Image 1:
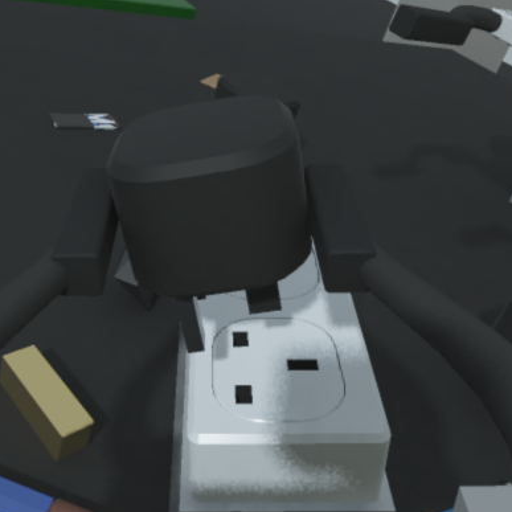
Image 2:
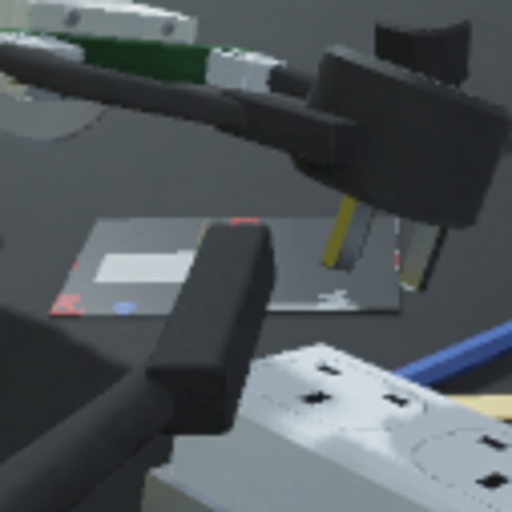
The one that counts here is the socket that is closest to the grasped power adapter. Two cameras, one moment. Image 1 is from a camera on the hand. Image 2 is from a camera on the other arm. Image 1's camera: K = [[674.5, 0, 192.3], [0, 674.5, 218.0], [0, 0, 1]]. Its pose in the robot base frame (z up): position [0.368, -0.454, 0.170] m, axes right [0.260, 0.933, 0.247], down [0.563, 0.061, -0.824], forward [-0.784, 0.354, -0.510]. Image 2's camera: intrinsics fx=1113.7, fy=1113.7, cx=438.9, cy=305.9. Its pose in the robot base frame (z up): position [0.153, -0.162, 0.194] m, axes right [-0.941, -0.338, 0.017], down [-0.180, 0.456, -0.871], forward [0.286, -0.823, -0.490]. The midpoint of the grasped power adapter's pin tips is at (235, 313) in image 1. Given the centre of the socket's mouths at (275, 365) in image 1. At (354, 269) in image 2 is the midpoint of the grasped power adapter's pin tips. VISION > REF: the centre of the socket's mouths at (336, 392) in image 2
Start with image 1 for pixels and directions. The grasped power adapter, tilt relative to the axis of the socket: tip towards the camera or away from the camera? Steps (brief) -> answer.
If it were straight, the grasped power adapter would be seen about 51° from end-on
It's seen about 56° from end-on
Its back end leans 56 - 51 = 5° away from the camera, so its tip points towards the camera
Answer: Towards
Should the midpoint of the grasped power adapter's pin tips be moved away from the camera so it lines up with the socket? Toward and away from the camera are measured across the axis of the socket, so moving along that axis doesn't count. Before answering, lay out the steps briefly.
Image 1: tip at (235, 313), socket at (275, 365)
Image 2: tip at (354, 269), socket at (336, 392)
Let g be the gap along the axis, d the offset away from image 1's camera, and s the offset to the right in image 1
s ≈ -10.9 mm
In image 1 it looks 11.8 mm out along the axis: 0.73 g + 0.69 d + 0.03 s = 11.8
In image 2 it looks 30.1 mm out along the axis: 0.93 g - 0.24 d - 0.27 s = 30.1
Solving: g = 26.5 mm, d = -10.5 mm
Answer: Yes
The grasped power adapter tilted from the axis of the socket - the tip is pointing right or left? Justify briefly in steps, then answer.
Tip at (235, 313)
30 mm back along its center line: (214, 206)
If it were straight, that would be at (235, 210)
The difference has a component of 21.6 px left
At about 4.38 px/mm, that's 21.6 / 4.38 = 4.9 mm
Its back end leans asin(4.9 / 30) = 9° that way, so its tip points right
Answer: Right
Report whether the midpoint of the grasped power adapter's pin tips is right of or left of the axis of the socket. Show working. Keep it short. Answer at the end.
Tip at (235, 313), socket at (275, 365)
Gap along the axis ≈ 26.4 mm
Pushed straight in, it lands at (235, 390)
Its miss has a component of 39.6 px left
Scale that way ≈ 3.65 px/mm
Offset = 39.6 / 3.65 = 10.8 mm
Answer: Left
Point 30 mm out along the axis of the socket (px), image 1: (279, 278)
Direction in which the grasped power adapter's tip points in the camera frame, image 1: [0.19, 0.89, 0.42]
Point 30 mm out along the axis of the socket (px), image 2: (357, 272)
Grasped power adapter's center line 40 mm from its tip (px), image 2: (410, 114)
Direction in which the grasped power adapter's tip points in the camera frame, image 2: [-0.35, 0.92, 0.19]
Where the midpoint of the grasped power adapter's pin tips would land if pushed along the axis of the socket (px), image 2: (337, 370)
